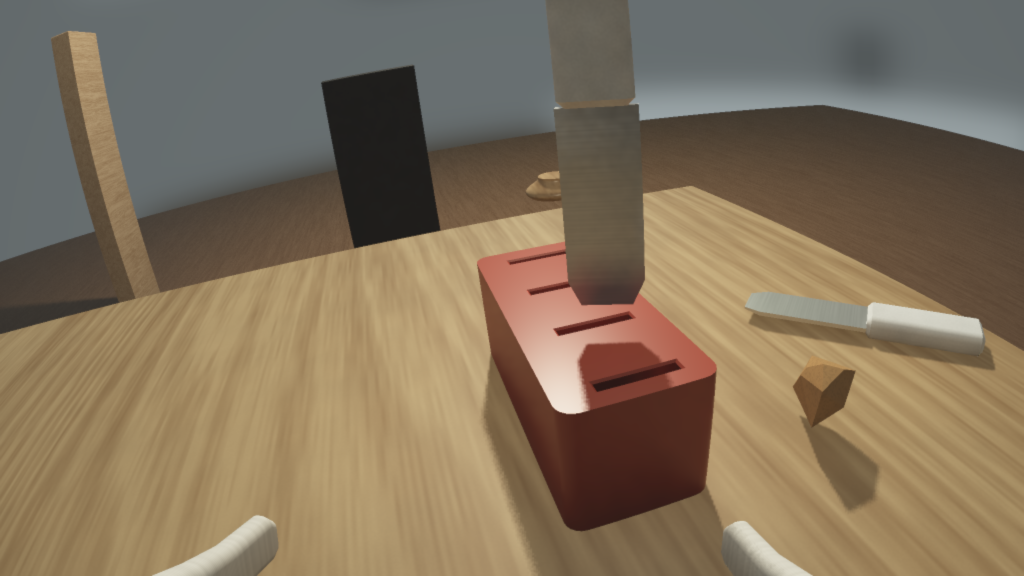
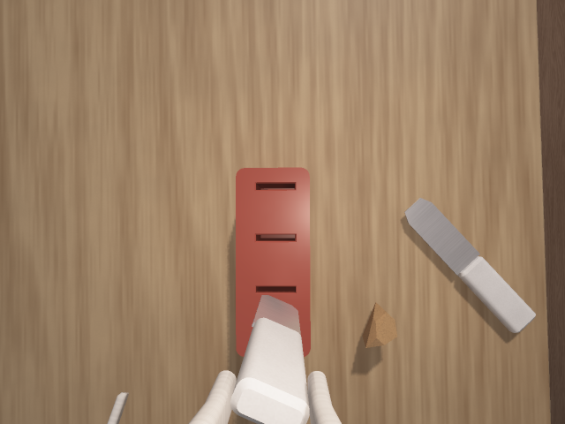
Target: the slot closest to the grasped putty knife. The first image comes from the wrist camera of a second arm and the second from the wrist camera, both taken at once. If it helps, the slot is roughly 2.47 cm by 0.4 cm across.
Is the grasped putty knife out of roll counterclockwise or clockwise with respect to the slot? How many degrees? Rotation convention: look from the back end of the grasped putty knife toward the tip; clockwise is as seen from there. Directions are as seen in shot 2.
23.6° clockwise
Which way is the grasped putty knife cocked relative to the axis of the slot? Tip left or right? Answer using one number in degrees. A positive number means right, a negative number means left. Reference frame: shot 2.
-0.5
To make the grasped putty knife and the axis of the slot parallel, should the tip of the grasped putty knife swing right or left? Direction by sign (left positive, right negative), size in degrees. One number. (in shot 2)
-0.5
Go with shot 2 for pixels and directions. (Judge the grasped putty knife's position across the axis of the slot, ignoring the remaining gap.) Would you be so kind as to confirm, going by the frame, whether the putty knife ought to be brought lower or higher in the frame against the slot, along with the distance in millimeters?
Higher, 5 mm
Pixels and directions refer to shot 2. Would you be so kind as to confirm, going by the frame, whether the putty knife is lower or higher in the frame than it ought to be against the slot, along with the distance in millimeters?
Lower, 5 mm
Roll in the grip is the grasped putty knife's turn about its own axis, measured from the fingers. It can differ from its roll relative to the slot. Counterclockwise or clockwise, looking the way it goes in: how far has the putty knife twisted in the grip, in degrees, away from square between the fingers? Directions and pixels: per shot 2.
clockwise, 23.6 degrees
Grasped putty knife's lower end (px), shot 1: (607, 304)
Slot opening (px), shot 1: (594, 323)
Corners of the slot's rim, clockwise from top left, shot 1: (555, 329), (628, 312), (633, 317), (559, 334)
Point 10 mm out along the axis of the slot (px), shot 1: (593, 294)
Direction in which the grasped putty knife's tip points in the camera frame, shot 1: [0.11, 0.90, 0.41]
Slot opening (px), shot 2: (275, 289)
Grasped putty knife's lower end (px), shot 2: (279, 300)
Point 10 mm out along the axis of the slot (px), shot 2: (275, 293)
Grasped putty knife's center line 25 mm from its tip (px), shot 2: (278, 312)
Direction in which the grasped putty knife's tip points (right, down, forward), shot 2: [0.01, 0.01, 1.00]
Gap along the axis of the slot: 8 mm
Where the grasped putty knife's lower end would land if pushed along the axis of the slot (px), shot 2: (280, 297)
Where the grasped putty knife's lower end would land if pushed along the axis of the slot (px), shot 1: (608, 328)
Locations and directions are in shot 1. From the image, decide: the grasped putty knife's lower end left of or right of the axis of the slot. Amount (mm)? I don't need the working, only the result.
4 mm right
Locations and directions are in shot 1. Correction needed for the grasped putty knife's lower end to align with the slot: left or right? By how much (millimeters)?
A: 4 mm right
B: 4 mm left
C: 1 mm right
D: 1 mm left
B
